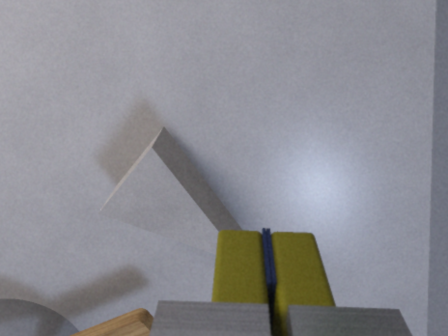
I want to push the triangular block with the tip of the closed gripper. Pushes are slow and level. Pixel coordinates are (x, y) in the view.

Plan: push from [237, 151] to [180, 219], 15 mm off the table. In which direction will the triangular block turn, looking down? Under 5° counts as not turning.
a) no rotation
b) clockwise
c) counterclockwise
b
